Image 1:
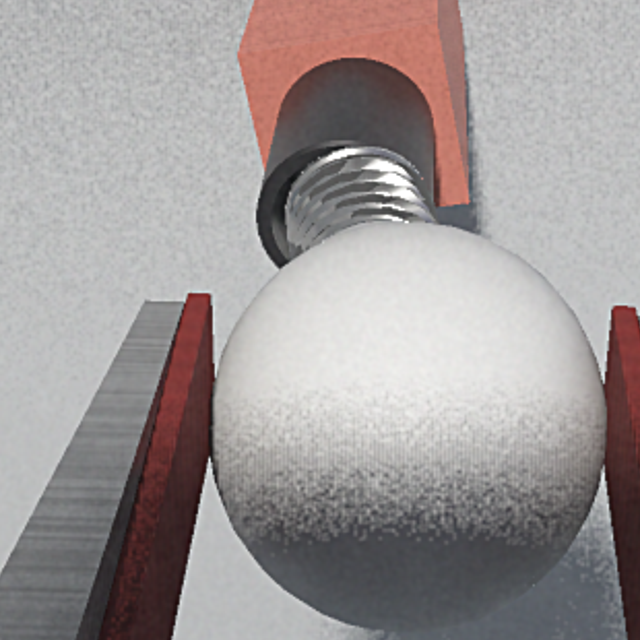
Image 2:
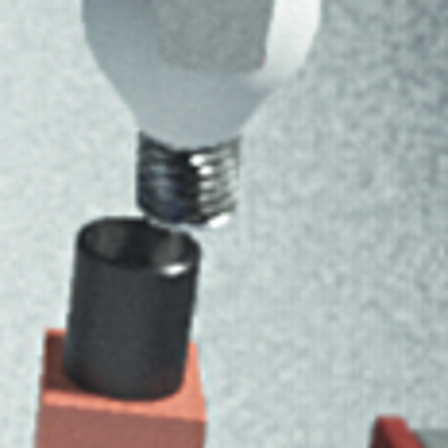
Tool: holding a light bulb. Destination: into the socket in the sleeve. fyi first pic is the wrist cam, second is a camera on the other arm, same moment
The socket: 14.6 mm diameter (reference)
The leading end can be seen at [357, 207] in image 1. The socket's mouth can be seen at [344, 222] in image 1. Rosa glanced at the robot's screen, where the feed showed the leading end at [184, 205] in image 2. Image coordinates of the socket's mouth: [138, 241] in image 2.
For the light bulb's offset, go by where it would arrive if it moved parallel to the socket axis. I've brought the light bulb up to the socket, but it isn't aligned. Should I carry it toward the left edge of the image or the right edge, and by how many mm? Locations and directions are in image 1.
The left edge, 1.1 mm
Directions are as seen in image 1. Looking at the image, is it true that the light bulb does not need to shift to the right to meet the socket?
Yes
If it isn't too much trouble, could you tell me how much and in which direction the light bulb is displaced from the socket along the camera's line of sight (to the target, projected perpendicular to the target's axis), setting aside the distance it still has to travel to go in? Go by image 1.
5.9 mm toward the camera
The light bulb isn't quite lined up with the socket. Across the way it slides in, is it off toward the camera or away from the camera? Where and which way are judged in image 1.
toward
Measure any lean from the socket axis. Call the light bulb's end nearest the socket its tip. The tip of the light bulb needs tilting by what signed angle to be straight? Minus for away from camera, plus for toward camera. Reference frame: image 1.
-1.5°
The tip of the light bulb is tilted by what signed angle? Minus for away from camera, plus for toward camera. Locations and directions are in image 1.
+1.5°
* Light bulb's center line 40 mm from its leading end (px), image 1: [426, 497]
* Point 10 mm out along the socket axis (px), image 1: [338, 273]
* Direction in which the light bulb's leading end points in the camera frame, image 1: [-0.17, -0.42, 0.89]
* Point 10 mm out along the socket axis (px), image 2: [146, 177]
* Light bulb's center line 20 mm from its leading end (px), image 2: [192, 81]
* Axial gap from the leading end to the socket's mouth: 7.5 mm
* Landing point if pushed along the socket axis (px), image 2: [178, 253]
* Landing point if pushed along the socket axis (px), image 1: [361, 170]
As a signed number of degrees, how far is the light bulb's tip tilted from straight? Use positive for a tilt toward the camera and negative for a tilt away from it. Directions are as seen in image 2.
-9.6°
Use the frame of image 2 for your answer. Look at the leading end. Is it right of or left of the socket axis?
Right
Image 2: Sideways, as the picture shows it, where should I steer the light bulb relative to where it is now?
Further left
